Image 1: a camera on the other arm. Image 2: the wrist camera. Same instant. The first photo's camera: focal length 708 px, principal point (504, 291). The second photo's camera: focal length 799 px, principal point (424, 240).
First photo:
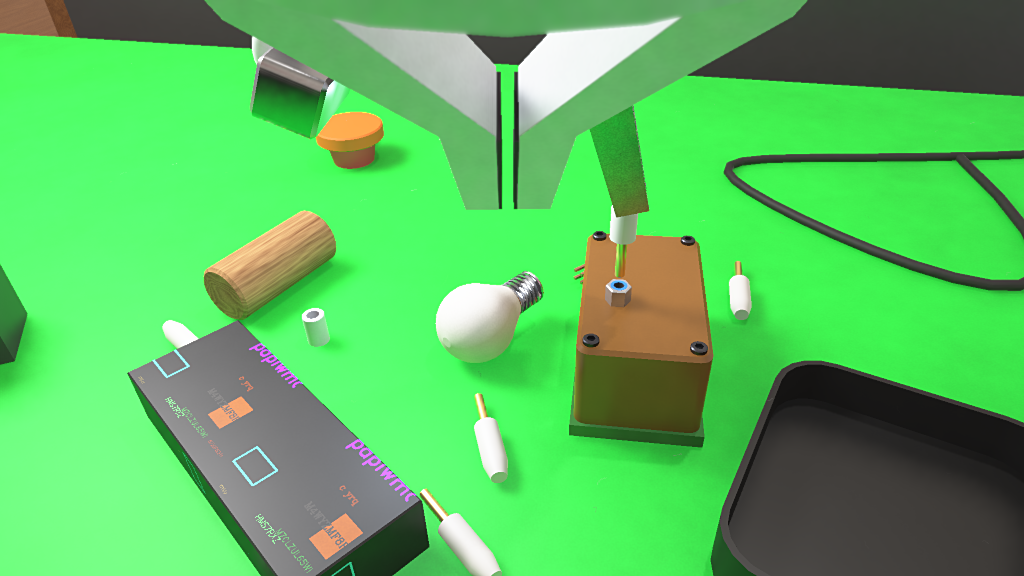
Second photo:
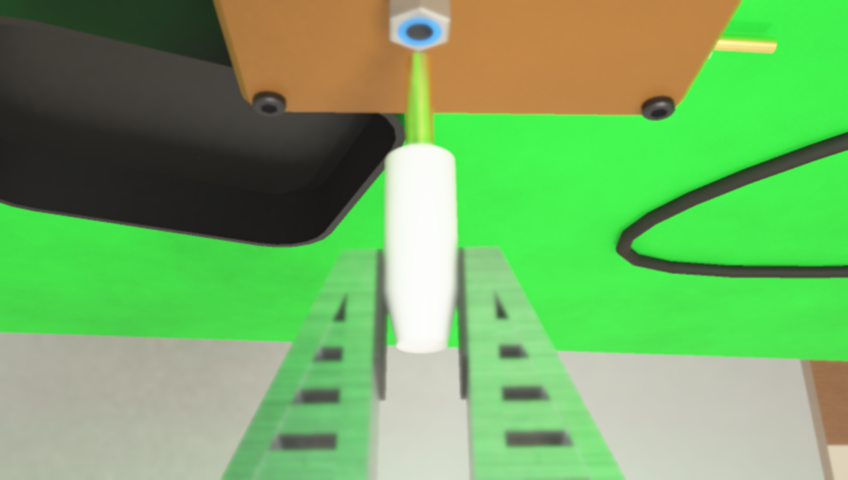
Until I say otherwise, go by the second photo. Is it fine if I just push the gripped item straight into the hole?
Yes. It's lined up and straight, so slide it straight in.
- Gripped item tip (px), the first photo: (619, 275)
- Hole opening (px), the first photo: (618, 285)
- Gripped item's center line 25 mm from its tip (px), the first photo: (624, 221)
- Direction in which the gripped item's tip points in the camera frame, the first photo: [0.03, 0.80, 0.59]
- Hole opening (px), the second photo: (419, 32)
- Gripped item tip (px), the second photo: (419, 57)
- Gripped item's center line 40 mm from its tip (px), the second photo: (421, 310)
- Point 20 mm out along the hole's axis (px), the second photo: (420, 145)
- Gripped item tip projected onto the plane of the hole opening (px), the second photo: (418, 31)
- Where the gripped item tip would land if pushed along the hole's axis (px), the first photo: (618, 285)
